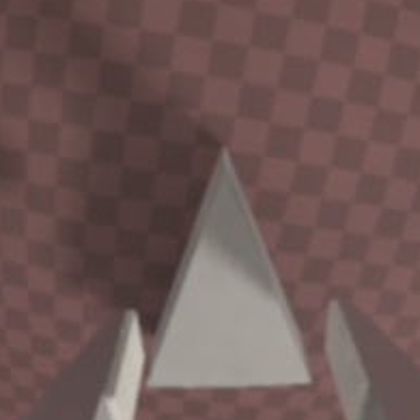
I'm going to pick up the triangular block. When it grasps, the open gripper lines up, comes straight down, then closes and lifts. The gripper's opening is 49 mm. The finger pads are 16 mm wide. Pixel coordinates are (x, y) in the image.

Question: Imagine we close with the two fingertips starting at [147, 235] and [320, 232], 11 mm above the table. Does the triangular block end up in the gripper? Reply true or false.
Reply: true
